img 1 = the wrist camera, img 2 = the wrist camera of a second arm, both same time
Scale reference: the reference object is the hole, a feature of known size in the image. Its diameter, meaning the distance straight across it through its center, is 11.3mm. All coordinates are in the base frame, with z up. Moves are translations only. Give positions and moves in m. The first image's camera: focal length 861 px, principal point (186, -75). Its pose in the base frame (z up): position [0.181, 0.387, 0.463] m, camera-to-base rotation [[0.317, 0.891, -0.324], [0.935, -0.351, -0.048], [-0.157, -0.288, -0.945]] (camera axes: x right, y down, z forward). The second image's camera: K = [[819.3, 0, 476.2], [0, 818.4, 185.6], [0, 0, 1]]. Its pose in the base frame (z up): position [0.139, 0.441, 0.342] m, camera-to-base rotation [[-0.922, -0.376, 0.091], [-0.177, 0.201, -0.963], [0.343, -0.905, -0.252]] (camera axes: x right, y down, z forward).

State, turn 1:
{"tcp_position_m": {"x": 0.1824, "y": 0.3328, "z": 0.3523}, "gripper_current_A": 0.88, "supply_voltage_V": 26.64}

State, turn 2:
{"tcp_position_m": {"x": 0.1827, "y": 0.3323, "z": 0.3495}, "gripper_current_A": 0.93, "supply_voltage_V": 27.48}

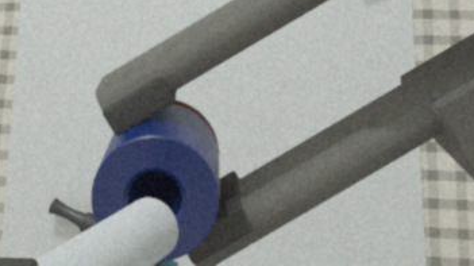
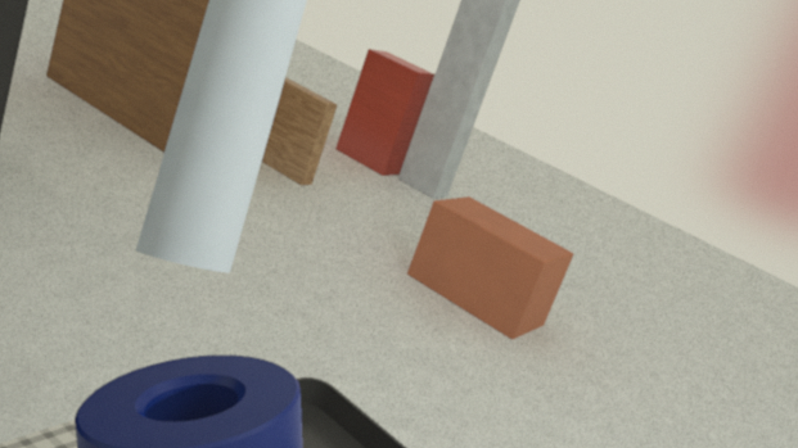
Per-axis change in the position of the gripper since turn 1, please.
{"x": 0.0003, "y": -0.0005, "z": -0.0028}

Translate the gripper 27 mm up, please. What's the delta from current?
{"x": 0.0000, "y": 0.0000, "z": 0.0270}

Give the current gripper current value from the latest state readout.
0.93 A
